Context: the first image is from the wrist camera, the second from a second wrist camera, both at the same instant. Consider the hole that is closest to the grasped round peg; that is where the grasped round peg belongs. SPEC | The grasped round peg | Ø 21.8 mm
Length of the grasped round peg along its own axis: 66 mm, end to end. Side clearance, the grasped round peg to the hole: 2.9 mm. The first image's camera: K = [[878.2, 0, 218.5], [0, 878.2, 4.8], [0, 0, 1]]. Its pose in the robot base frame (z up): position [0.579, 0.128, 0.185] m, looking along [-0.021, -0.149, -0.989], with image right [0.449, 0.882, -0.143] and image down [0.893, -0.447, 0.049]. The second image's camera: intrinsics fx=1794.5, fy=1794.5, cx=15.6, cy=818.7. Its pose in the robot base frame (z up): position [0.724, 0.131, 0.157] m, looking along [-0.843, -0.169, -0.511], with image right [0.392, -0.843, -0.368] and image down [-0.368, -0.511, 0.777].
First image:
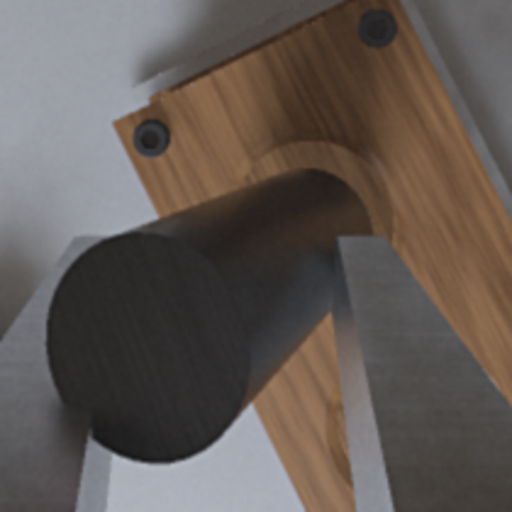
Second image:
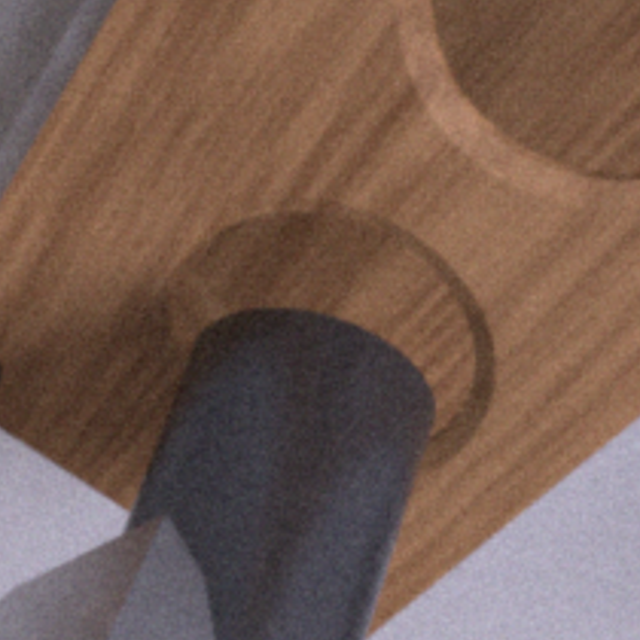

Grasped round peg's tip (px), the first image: [308, 233]
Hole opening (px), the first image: [312, 221]
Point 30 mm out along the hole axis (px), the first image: [304, 284]
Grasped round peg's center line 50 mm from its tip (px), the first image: [201, 306]
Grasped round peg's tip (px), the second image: [310, 390]
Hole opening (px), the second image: [314, 354]
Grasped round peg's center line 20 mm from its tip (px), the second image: [242, 587]
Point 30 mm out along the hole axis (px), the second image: [206, 598]
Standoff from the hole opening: 4.5 mm
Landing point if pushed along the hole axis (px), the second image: [324, 356]
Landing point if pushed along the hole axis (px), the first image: [309, 225]

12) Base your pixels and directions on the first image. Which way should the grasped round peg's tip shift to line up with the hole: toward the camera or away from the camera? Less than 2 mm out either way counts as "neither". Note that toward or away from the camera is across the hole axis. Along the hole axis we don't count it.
neither

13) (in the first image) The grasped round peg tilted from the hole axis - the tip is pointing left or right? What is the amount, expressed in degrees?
Right, 12 deg

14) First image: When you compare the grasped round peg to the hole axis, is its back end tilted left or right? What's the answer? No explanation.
Left

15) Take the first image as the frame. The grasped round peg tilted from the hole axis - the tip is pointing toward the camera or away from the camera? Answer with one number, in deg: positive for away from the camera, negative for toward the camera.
6

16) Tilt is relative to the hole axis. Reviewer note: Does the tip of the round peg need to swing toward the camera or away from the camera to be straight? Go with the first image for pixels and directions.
The tip needs to swing 6° toward the camera.

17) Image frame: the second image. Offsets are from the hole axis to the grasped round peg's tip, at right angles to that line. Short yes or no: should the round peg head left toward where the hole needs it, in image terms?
Yes

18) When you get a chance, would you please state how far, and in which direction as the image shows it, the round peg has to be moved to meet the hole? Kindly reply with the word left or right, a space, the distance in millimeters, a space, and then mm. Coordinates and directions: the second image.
left 0.9 mm

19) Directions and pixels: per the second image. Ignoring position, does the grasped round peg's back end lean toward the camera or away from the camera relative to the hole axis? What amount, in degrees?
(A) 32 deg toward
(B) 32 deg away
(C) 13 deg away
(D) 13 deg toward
C

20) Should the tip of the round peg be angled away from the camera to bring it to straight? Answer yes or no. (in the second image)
yes
